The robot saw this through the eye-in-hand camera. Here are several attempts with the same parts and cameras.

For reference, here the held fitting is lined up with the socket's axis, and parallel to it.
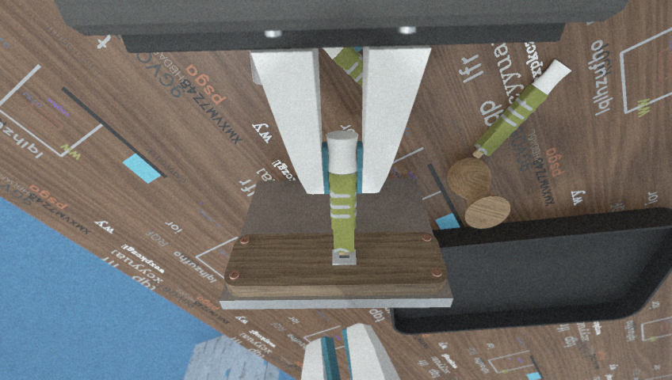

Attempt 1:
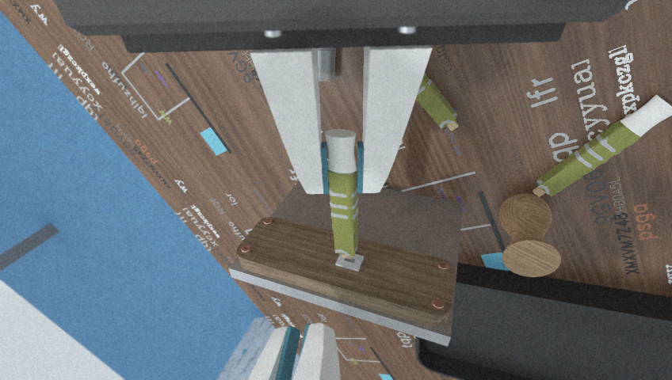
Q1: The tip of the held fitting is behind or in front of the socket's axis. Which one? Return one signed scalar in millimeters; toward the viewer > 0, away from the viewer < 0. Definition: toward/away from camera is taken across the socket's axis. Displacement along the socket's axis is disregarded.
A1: -0.7

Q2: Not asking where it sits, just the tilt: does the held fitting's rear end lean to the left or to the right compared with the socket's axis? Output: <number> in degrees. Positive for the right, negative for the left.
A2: -3
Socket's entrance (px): [349, 259]
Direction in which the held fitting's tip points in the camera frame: [0.06, 0.81, 0.58]

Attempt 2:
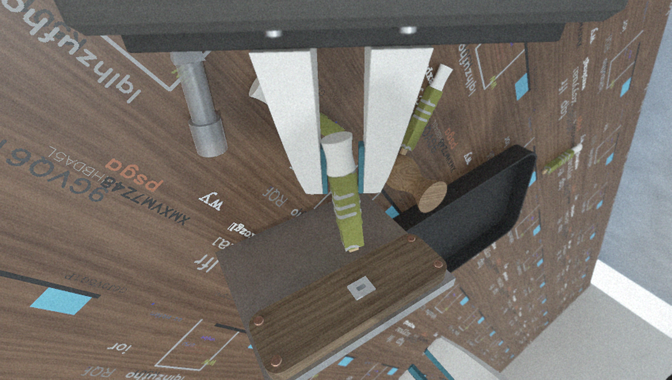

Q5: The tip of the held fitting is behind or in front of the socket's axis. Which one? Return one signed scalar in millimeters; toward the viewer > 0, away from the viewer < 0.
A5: -7.7

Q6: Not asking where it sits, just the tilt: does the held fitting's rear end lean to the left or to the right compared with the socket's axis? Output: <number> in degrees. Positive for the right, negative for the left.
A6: -4
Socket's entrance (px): [361, 287]
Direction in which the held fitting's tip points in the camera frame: [0.13, 0.74, 0.66]

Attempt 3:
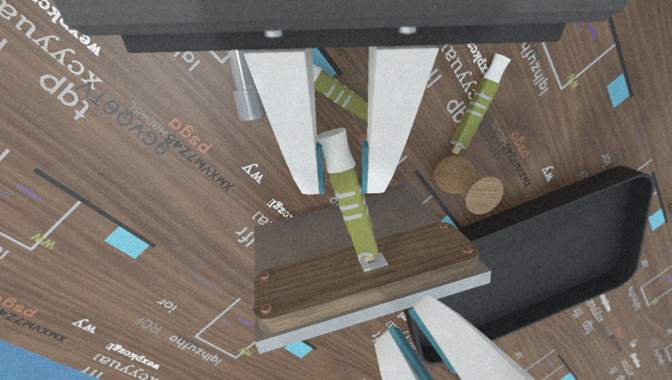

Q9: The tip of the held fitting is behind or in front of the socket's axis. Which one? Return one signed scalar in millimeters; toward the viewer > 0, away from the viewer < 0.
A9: 1.0

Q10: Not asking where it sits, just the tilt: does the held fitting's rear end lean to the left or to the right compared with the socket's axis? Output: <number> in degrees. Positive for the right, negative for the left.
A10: -7
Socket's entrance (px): [372, 260]
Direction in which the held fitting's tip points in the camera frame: [0.28, 0.83, 0.48]

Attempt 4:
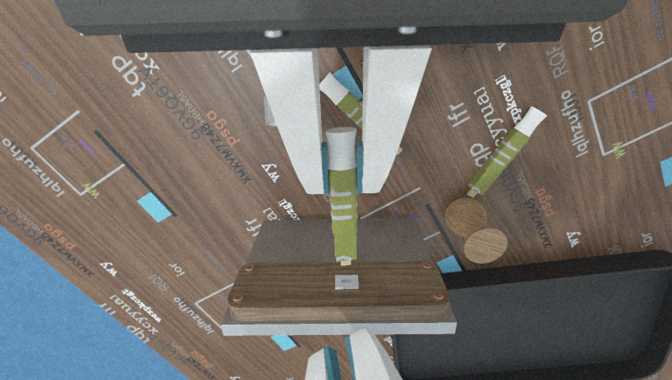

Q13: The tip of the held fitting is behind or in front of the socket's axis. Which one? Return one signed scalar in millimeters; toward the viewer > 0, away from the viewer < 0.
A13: 4.0

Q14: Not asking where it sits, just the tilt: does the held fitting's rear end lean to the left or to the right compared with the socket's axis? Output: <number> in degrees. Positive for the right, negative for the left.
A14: -1
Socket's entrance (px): [346, 281]
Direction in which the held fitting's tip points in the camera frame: [0.04, 0.88, 0.47]

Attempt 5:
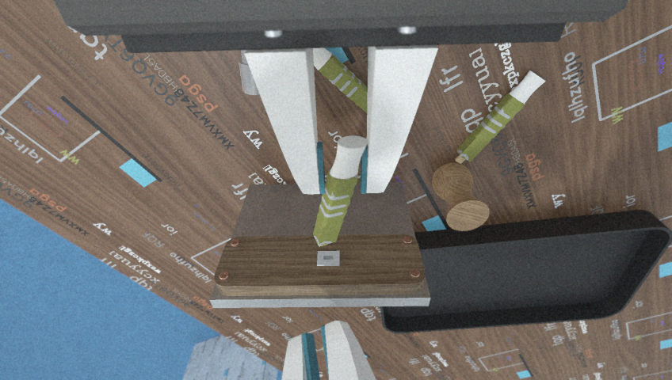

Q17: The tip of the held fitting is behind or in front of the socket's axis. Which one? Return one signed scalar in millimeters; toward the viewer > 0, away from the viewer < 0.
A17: -0.2

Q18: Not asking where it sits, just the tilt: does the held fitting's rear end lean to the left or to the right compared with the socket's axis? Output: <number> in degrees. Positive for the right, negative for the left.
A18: 12
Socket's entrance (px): [328, 257]
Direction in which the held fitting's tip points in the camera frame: [-0.20, 0.68, 0.71]

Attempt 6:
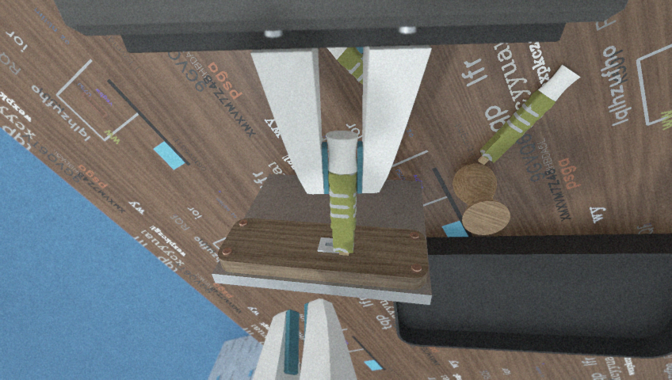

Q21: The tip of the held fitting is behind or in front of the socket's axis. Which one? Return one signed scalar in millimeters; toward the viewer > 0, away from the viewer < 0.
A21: 8.4

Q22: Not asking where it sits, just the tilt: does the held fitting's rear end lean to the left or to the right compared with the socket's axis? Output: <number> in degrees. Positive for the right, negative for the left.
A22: 1
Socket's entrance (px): [330, 244]
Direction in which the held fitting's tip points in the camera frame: [0.03, 0.78, 0.62]

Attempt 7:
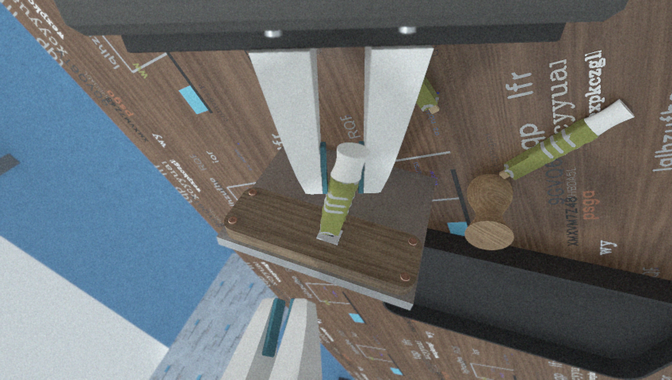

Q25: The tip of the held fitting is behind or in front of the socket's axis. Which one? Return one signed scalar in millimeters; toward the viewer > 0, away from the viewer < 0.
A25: 3.2

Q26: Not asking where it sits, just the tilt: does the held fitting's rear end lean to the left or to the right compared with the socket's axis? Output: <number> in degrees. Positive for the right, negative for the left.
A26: 6
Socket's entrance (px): [329, 233]
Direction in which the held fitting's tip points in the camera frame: [-0.16, 0.55, 0.82]
